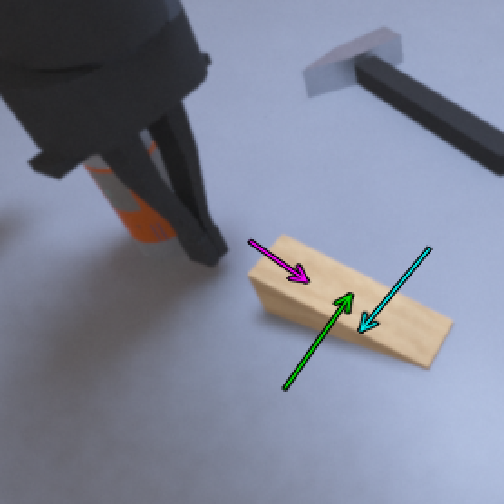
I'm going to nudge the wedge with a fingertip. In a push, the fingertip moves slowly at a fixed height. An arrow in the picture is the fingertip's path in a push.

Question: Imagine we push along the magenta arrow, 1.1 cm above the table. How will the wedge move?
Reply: It slides along with almost no turn.
